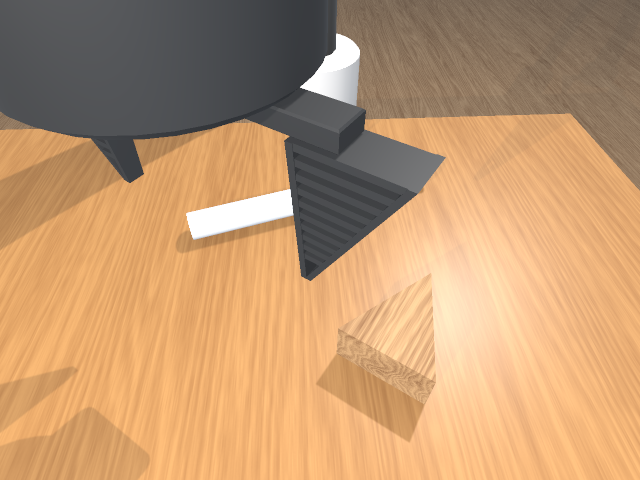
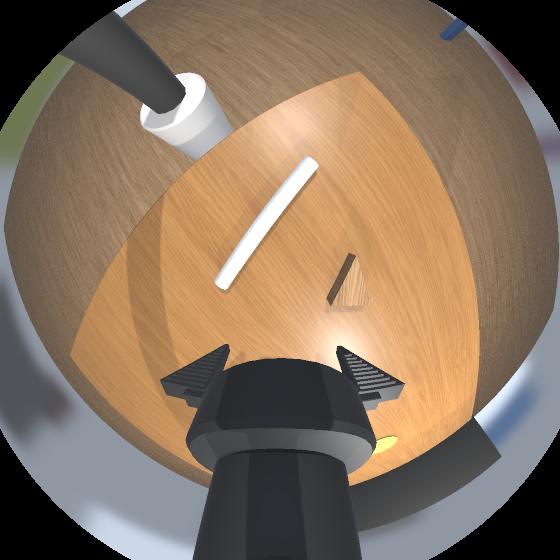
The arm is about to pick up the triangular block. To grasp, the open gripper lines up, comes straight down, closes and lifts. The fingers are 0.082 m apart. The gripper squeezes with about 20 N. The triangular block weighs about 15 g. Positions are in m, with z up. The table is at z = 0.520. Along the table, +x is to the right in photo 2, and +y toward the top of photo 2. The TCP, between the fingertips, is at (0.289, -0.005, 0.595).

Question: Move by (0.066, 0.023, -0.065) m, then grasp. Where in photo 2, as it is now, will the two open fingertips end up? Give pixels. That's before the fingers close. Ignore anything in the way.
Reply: (308, 293) and (381, 293)

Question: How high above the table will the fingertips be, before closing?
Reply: 0.010 m

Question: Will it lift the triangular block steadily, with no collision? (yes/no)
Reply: yes

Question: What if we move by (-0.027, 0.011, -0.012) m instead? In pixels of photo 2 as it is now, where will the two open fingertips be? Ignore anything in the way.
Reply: (200, 326) and (301, 330)

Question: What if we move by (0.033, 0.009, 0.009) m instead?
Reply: (271, 347) and (381, 343)

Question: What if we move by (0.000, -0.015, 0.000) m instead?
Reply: (231, 362) and (333, 364)

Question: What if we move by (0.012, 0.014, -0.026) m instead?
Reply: (249, 317) and (345, 317)

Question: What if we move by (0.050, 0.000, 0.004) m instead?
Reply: (295, 352) and (394, 346)

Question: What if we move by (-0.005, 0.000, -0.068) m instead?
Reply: (241, 311) and (317, 312)

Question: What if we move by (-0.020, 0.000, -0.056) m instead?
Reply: (224, 315) and (304, 318)

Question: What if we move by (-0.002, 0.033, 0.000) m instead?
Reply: (221, 309) and (339, 311)
